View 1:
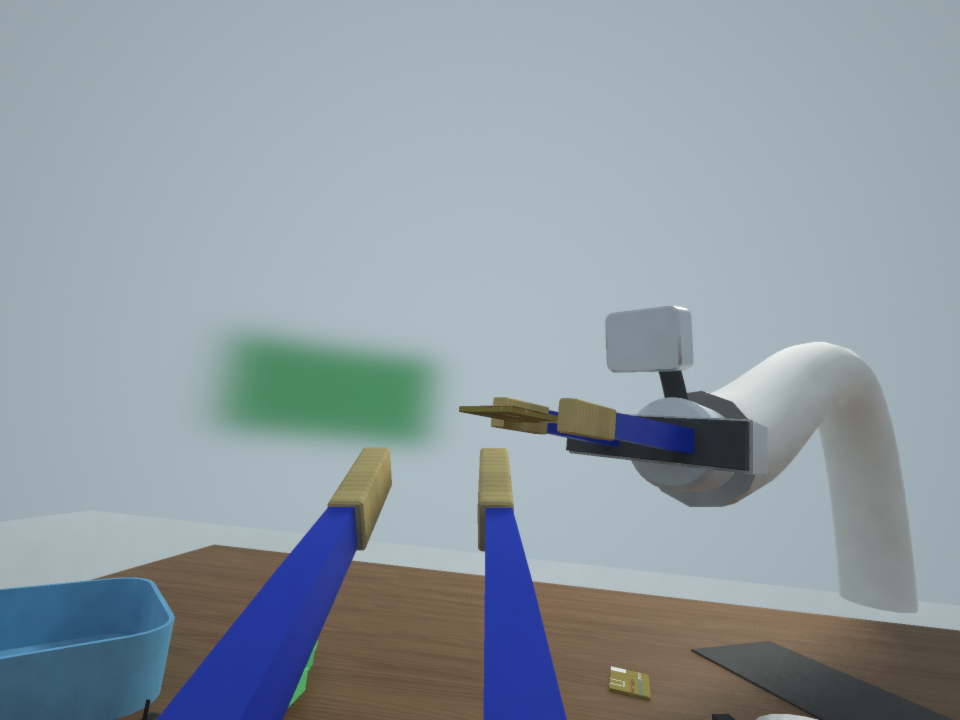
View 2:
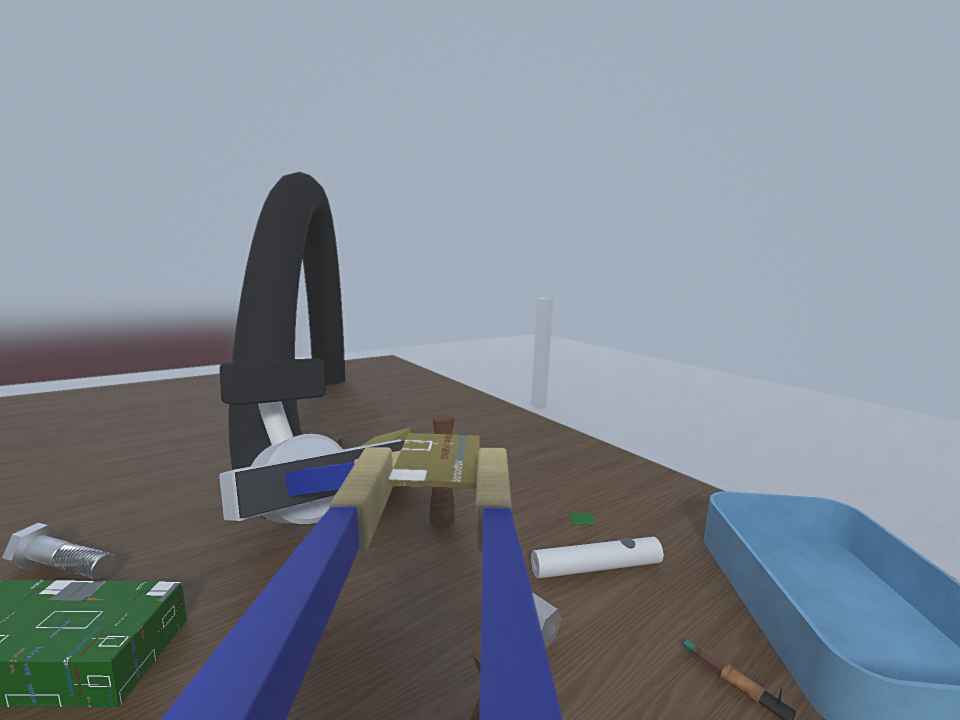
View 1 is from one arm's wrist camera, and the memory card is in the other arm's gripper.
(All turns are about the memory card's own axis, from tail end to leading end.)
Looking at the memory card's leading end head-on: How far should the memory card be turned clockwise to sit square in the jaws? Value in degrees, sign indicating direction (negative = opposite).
2.0

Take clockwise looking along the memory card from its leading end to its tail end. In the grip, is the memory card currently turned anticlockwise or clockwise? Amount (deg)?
2.0° anticlockwise

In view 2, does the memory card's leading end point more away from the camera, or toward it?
Away
